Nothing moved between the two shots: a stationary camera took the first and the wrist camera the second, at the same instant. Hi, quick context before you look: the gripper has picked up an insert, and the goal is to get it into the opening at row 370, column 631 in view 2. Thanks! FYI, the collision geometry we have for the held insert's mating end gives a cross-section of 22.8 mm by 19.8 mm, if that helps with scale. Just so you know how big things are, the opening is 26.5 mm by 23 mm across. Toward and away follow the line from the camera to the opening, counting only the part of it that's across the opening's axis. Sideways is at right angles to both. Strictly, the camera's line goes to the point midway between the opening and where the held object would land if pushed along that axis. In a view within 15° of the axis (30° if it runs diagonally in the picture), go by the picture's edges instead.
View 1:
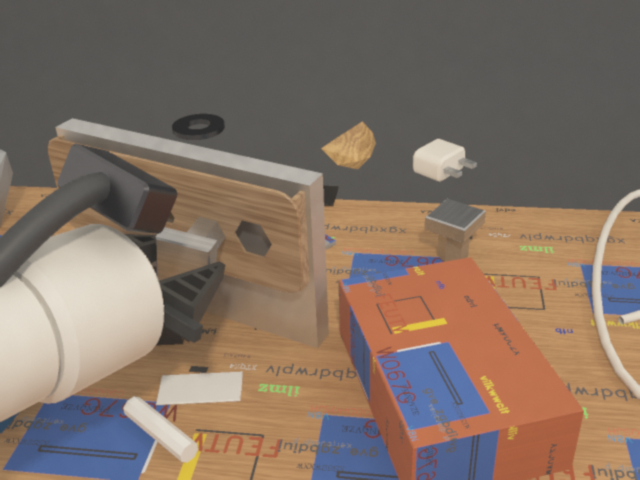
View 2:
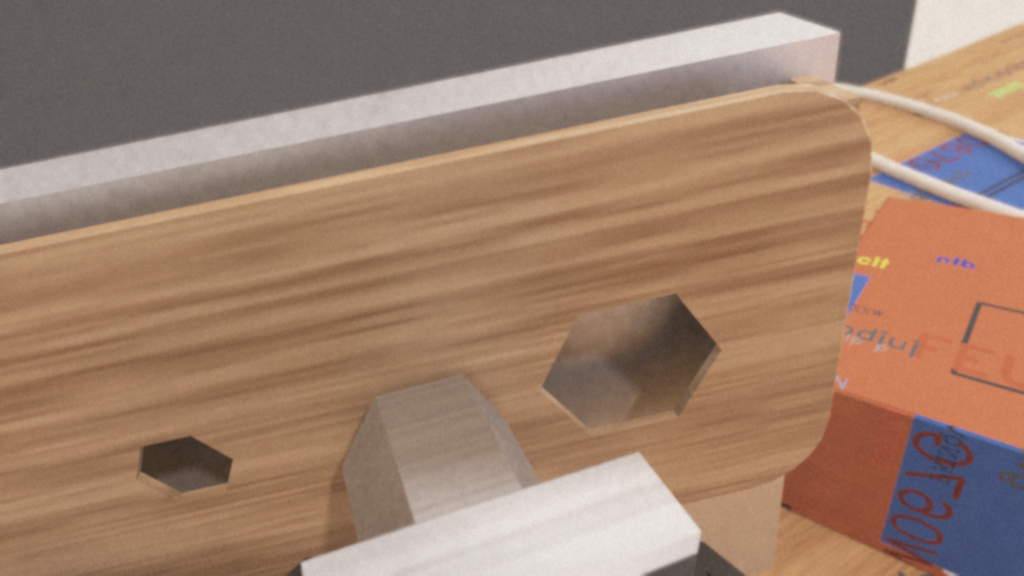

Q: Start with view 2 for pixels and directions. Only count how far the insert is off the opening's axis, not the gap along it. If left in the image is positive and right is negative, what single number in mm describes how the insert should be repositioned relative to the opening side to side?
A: -30.0 mm
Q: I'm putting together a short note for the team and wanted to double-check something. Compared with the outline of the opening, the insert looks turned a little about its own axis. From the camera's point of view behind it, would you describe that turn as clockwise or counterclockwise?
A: Clockwise
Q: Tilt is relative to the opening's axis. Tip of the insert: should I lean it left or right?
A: Right.
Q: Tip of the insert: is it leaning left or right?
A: Left.
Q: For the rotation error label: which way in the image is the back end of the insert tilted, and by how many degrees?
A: Right, 13.0°
